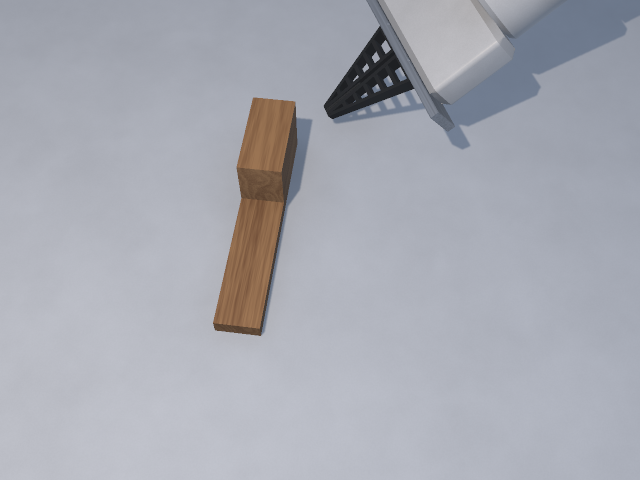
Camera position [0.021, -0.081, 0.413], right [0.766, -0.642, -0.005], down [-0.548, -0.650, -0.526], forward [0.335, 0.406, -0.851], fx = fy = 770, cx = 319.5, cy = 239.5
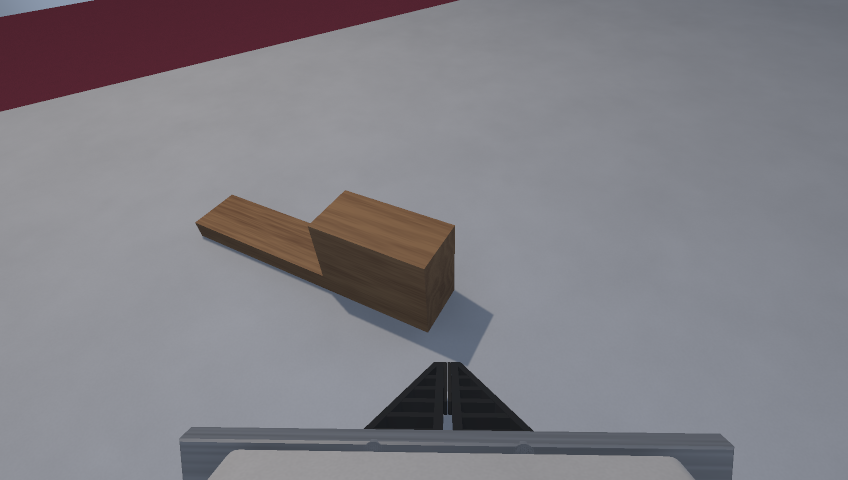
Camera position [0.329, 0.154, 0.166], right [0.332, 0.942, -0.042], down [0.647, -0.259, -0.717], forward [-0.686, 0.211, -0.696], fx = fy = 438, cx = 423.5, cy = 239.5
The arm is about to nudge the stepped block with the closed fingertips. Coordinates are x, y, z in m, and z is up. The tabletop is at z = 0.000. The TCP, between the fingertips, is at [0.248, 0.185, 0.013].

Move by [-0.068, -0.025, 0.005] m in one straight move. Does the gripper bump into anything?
Yes

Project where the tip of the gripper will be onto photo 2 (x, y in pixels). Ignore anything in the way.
[344, 258]

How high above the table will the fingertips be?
0.018 m
